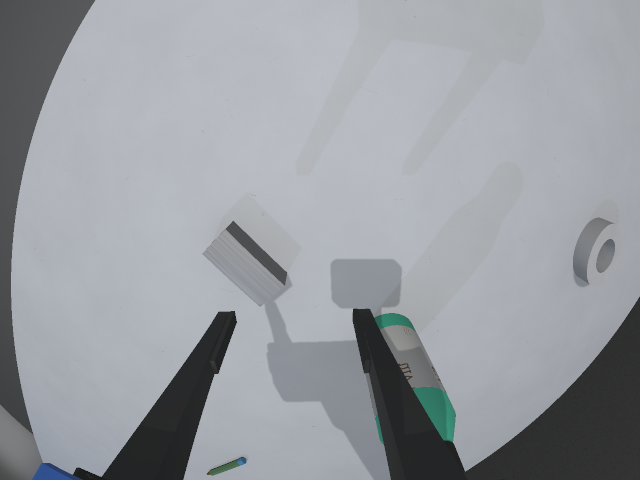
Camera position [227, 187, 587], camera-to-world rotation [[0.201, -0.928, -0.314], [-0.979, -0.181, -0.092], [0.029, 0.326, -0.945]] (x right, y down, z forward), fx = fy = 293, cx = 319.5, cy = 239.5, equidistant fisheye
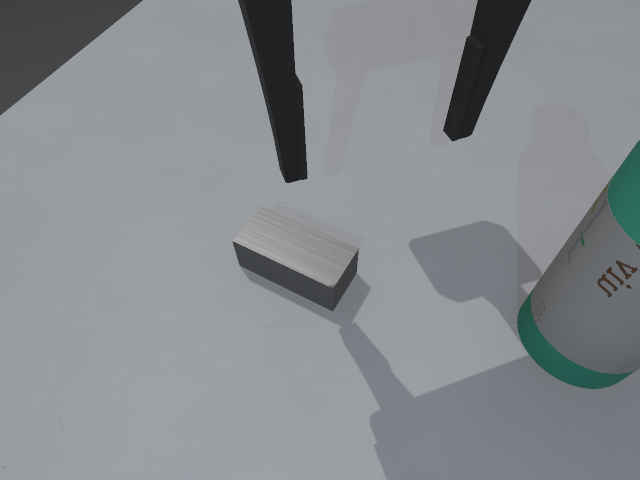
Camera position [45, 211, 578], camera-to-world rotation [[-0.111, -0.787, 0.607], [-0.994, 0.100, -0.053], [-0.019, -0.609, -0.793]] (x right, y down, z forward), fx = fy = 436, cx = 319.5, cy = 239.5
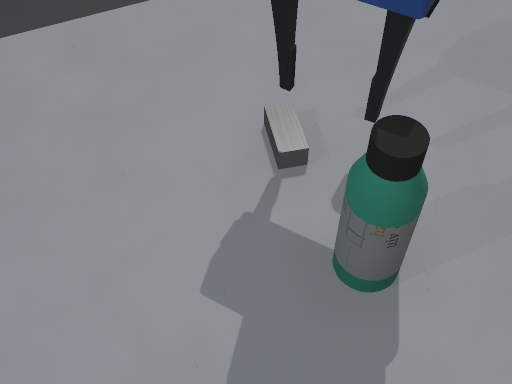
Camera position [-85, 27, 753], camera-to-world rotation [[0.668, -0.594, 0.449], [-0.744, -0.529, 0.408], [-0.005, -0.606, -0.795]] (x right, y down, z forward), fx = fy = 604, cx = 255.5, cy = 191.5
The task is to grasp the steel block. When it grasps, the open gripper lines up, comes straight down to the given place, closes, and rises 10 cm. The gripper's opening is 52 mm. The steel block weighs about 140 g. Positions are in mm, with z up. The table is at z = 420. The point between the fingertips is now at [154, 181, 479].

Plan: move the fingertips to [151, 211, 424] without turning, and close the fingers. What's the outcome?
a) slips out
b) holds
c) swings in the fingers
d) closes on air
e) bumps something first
b

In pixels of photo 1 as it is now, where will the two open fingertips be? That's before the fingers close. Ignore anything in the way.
[210, 261] and [291, 259]
